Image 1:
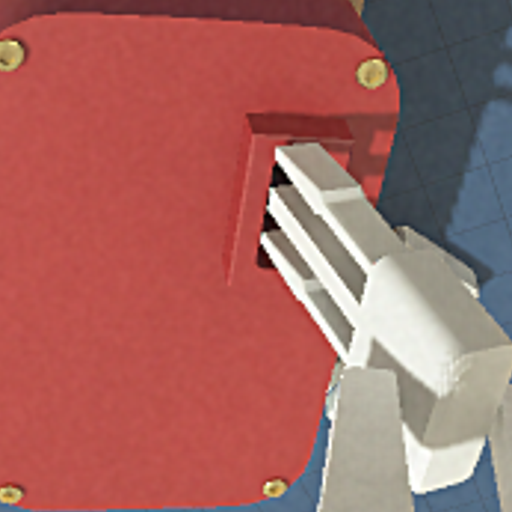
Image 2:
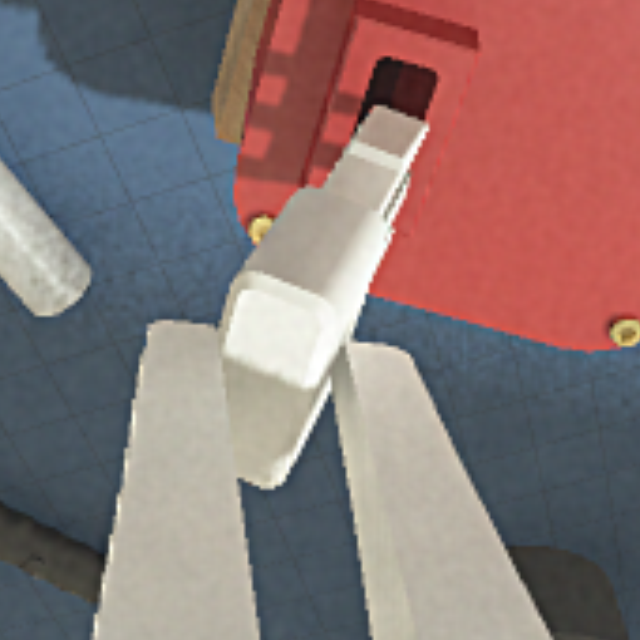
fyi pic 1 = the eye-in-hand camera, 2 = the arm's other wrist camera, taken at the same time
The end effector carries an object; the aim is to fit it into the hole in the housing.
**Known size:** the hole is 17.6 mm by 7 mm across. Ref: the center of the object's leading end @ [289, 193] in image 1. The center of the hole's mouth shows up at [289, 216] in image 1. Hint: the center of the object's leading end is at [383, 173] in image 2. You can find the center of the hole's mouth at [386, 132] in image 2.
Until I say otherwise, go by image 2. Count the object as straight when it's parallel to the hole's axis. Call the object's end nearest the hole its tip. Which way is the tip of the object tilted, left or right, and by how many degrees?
Right, 14 degrees

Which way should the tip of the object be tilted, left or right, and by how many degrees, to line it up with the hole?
Left, 14 degrees

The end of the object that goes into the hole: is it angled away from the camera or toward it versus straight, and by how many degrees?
Away from the camera, 6°

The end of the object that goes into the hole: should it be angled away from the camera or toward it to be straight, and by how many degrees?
Toward the camera, 6°

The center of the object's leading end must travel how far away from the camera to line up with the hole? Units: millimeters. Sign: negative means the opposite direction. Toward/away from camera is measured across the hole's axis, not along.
-4.4

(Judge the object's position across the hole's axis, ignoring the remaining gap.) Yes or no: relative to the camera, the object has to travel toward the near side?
Yes

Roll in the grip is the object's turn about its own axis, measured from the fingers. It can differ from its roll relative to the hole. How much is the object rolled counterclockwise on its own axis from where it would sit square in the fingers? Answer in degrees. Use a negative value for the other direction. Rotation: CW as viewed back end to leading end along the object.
-1
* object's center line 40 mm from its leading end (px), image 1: [446, 401]
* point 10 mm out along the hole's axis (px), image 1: [303, 260]
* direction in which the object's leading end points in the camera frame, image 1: [-0.42, -0.70, 0.58]
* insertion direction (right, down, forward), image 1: [-0.18, -0.72, 0.67]
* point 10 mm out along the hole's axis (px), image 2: [386, 179]
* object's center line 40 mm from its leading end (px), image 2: [271, 365]
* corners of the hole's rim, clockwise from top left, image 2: [378, 53], [441, 71], [392, 207], [333, 190]
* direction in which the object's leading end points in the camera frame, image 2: [0.42, -0.55, 0.72]
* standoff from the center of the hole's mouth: 1.1 mm
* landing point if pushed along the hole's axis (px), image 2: [383, 168]
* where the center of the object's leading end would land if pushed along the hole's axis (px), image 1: [287, 188]
